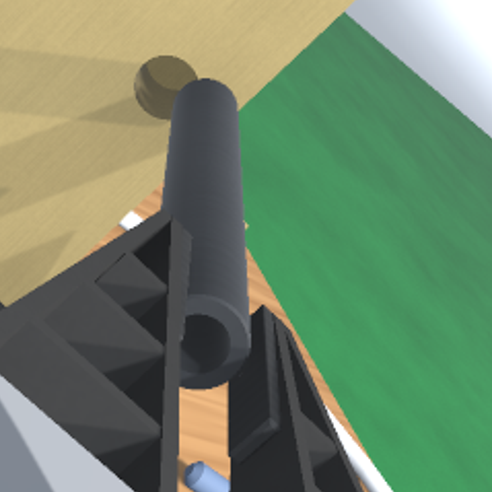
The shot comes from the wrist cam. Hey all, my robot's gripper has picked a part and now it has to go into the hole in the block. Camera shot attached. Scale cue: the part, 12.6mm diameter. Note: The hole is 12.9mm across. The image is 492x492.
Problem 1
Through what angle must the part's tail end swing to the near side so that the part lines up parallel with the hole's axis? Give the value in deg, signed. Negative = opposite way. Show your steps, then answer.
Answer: Tip at [205, 110]
50 mm back along its center line: [202, 194]
If it were straight, that would be at [184, 199]
The difference has a component of 9.5 px to the near side
At about 6.0 px/mm, that's 9.5 / 6.0 = 1.6 mm
Its tail end leans asin(1.6 / 50) = 2° that way, so its tip points to the far side
=> -2

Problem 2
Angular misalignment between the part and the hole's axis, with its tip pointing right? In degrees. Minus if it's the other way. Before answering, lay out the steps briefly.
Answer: Tip at [205, 110]
50 mm back along its center line: [202, 194]
If it were straight, that would be at [184, 199]
The difference has a component of 16.5 px right
At about 6.38 px/mm, that's 16.5 / 6.38 = 2.6 mm
Its tail end leans asin(2.6 / 50) = 3° that way, so its tip points left
=> -3

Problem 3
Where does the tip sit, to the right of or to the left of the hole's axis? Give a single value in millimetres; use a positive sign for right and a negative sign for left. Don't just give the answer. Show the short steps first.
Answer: Tip at [205, 110], hole at [166, 87]
Gap along the axis ≈ 6.3 mm
Pushed straight in, it lands at [207, 101]
Its miss has a component of 43.0 px right
Scale that way ≈ 5.12 px/mm
Offset = 43.0 / 5.12 = 8.4 mm
=> 8.4

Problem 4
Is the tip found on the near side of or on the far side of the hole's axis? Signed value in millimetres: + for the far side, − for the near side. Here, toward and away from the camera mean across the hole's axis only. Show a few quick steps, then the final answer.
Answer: Tip at [205, 110], hole at [166, 87]
Gap along the axis ≈ 6.3 mm
Pushed straight in, it lands at [207, 101]
Its miss has a component of 1.1 px to the far side
Scale that way ≈ 4.96 px/mm
Offset = 1.1 / 4.96 = 0.2 mm
=> 0.2
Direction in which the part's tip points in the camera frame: [-0.01, -0.40, 0.92]
